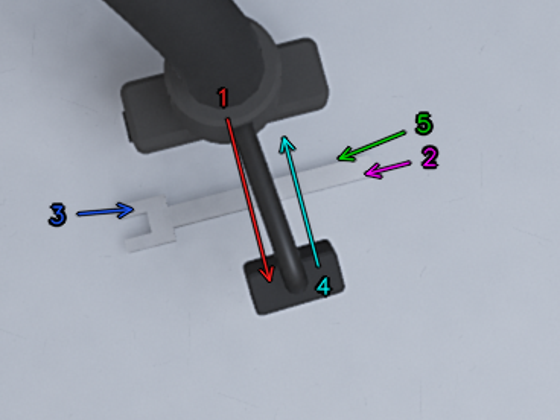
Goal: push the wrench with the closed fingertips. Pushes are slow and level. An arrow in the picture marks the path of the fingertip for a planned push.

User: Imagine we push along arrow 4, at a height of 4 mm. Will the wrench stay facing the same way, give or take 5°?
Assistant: No
